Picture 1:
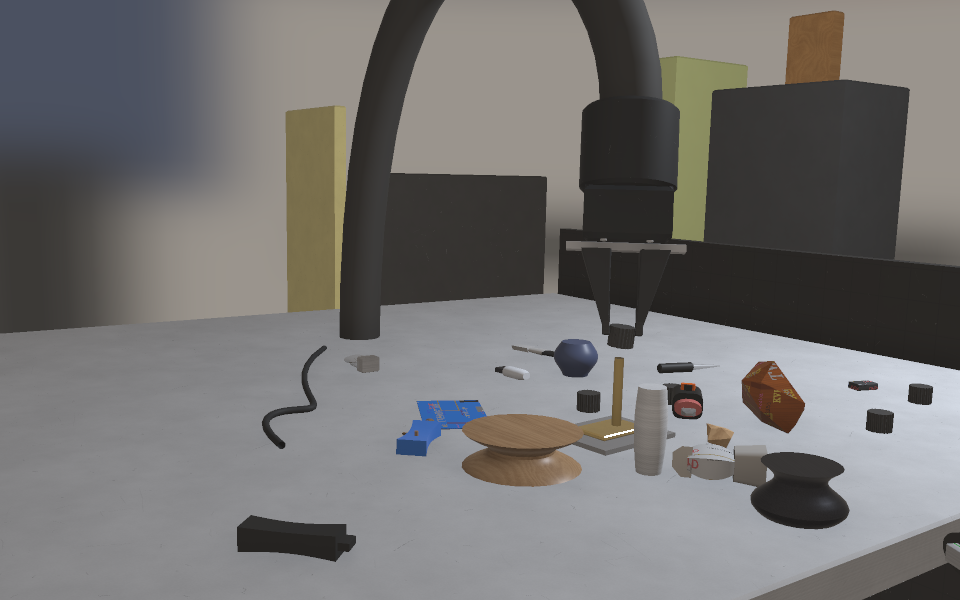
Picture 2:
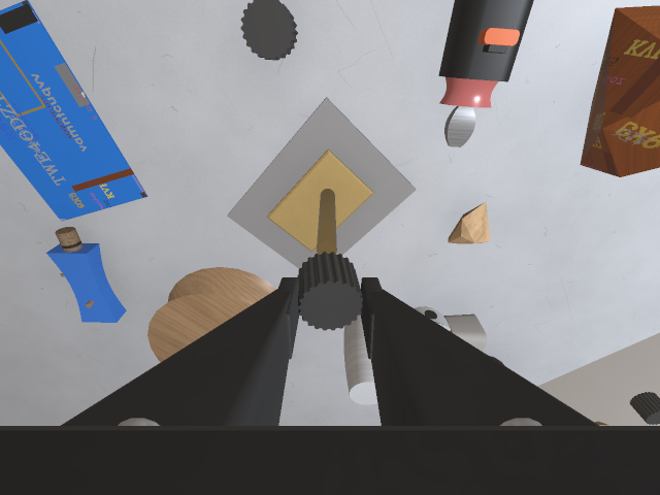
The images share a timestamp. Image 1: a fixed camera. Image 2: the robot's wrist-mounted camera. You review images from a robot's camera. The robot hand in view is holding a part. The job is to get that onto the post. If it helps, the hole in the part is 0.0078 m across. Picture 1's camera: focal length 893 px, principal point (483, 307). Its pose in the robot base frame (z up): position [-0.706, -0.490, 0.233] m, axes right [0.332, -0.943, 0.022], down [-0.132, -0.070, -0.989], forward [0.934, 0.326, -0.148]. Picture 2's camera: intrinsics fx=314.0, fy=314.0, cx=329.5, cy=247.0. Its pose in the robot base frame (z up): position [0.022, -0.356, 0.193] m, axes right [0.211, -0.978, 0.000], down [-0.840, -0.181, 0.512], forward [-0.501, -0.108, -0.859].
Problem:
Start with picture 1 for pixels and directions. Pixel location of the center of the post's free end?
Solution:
(619, 357)
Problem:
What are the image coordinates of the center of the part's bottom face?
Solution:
(620, 346)
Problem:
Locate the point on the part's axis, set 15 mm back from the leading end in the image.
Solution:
(622, 326)
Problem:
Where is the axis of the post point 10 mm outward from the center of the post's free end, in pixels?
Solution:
(619, 345)
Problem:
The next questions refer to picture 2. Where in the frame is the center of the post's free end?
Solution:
(326, 249)
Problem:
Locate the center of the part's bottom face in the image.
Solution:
(326, 276)
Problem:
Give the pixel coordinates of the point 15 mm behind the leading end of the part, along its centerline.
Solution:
(331, 306)
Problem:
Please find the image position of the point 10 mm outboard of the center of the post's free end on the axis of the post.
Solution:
(326, 265)
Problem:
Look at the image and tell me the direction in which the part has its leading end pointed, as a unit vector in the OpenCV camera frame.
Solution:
[-0.10, -0.52, 0.85]
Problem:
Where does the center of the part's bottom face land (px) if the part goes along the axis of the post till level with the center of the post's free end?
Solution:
(327, 259)
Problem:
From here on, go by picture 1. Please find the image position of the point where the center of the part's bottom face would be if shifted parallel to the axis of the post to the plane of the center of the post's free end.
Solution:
(619, 359)
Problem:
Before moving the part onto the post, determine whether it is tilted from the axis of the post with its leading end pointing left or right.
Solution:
left
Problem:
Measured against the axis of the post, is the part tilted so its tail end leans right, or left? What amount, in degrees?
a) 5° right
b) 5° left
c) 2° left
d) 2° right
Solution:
a
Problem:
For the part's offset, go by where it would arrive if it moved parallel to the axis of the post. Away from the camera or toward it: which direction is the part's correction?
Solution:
Away from the camera.
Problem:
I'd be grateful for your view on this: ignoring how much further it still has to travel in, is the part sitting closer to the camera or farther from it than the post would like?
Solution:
closer
